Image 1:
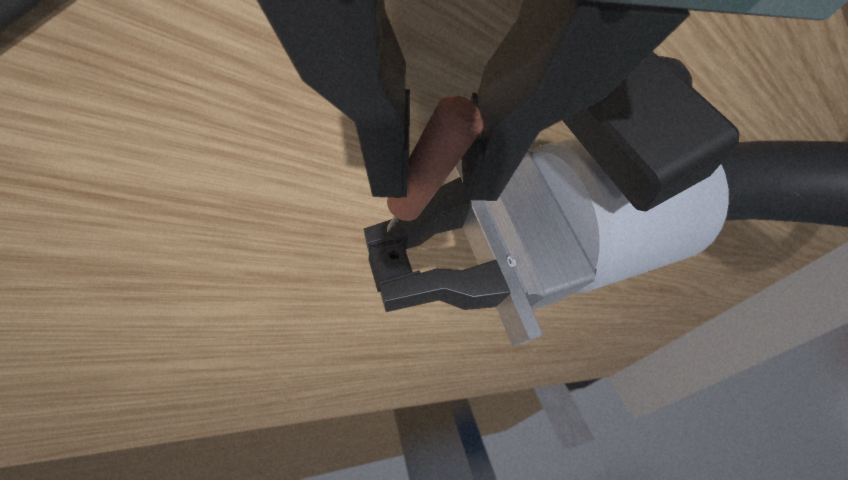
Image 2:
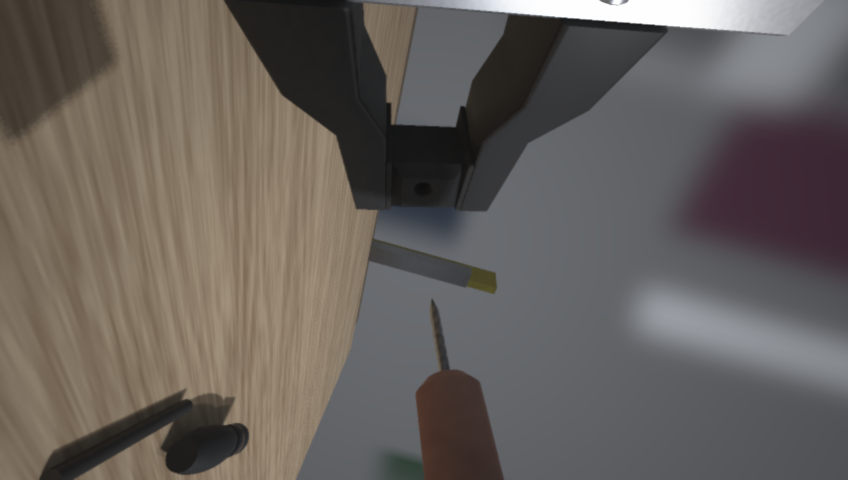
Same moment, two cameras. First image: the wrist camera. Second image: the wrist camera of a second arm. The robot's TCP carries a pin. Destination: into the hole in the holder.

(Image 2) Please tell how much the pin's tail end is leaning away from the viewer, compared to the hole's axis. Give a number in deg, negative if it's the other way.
-9
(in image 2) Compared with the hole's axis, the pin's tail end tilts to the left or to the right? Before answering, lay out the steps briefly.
Tip at (431, 299)
20 mm back along its center line: (449, 399)
If it were straight, that would be at (440, 406)
The difference has a component of 9.3 px to the right
At about 6.02 px/mm, that's 9.3 / 6.02 = 1.5 mm
Its tail end leans asin(1.5 / 20) = 4° that way, so its tip points to the left
Answer: right
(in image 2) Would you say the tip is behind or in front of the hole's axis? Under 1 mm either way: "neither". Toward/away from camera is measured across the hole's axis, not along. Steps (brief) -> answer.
Image 2: tip at (431, 299), hole at (422, 189)
Image 1: tip at (387, 232), hole at (394, 254)
Let g be the gap along the axis, d the offset away from image 2's camera, and s the offset to the right in image 2
s ≈ 0.1 mm
In image 2 it looks 22.1 mm out along the axis: 0.72 g + 0.7 d = 22.1
In image 1 it looks 6.8 mm out along the axis: 0.42 g - 0.58 d - 0.69 s = 6.8
Solving: g = 24.8 mm, d = 6.1 mm
Answer: behind
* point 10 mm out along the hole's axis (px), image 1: (397, 244)
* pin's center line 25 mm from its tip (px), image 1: (411, 193)
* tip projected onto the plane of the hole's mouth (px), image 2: (424, 207)
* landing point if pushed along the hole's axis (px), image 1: (380, 260)
